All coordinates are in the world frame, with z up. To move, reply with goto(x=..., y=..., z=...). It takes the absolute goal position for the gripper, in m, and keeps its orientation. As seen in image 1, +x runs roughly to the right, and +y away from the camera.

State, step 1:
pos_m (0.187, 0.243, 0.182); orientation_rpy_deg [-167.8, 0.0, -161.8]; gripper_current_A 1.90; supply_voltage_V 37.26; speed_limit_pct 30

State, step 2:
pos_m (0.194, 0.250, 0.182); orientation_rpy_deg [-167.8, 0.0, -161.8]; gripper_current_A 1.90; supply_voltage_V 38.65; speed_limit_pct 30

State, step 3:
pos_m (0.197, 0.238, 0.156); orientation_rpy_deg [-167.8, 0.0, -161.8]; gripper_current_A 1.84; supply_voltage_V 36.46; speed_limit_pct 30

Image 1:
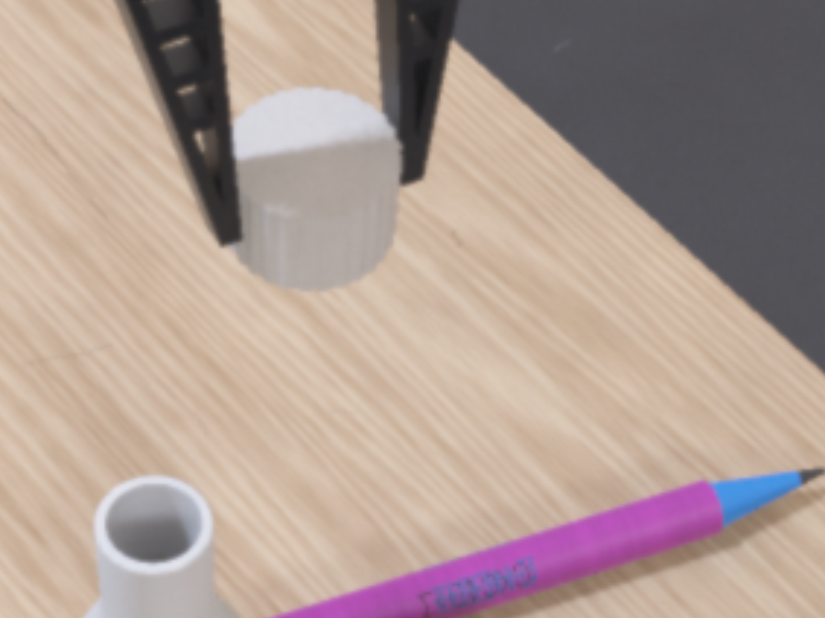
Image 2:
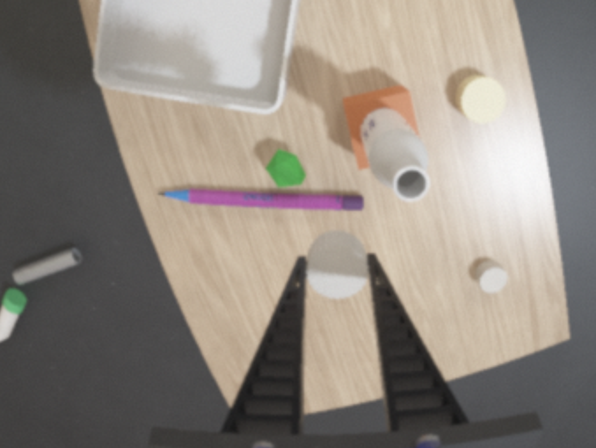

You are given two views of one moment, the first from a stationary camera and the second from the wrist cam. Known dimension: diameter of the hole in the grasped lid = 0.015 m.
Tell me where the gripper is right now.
(0.197, 0.238, 0.156)

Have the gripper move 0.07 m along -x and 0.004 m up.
goto(x=0.127, y=0.238, z=0.160)

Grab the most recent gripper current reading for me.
1.84 A

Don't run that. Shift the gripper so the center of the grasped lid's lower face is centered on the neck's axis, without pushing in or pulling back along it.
goto(x=0.176, y=0.211, z=0.156)
